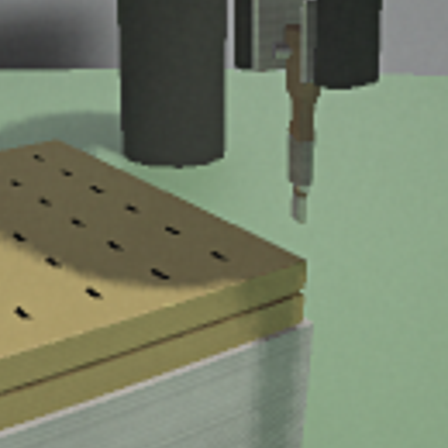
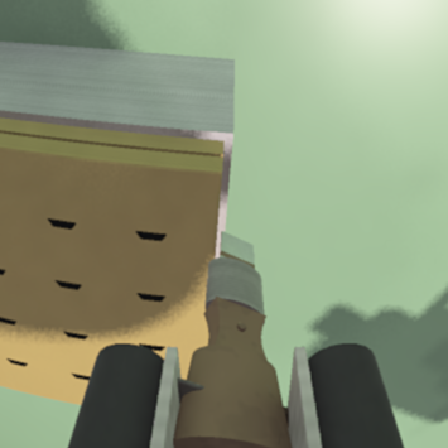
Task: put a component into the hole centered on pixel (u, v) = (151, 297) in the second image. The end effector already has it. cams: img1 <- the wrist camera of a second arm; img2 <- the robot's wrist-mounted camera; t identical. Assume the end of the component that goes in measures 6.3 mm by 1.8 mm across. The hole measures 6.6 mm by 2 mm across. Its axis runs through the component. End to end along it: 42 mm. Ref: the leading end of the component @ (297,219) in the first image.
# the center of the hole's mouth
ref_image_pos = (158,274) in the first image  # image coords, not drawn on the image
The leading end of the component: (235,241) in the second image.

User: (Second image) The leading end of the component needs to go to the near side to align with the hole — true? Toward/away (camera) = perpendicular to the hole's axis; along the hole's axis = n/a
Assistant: no
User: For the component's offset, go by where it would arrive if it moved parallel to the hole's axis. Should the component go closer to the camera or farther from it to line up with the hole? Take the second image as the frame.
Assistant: Farther
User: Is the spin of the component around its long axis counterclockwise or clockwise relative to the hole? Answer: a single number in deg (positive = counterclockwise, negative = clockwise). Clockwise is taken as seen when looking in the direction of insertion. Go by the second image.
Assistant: -24
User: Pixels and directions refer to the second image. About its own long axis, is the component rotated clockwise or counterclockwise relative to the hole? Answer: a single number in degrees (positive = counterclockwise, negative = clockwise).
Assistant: -24
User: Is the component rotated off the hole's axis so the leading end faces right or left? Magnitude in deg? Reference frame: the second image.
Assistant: 0°
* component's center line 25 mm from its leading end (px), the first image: (302,108)
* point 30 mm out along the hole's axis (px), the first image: (157,145)
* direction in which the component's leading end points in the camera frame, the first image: [0.04, 0.92, 0.39]
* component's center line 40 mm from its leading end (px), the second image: (234,443)
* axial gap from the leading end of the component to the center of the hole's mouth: 12.7 mm
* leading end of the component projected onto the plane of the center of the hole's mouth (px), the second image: (235,205)
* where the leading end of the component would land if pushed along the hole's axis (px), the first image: (294,271)
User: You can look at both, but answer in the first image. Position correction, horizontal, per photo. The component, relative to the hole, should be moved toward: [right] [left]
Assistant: Left
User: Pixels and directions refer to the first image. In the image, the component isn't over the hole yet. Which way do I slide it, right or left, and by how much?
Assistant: Left, 30.7 mm
